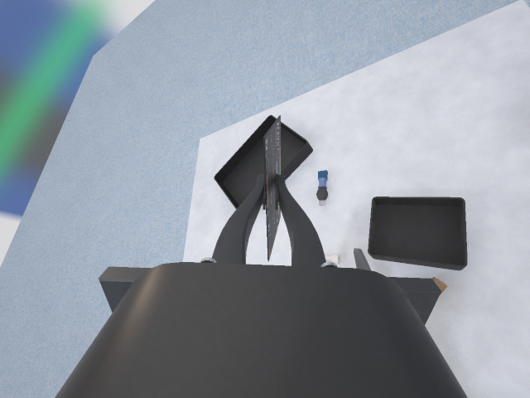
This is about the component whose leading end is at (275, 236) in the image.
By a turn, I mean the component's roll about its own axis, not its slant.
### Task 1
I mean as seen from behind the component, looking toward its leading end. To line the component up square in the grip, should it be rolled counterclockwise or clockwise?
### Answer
Counterclockwise
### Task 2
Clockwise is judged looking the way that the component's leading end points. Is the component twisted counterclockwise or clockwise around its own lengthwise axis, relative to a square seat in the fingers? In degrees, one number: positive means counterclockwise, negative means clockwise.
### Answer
-10
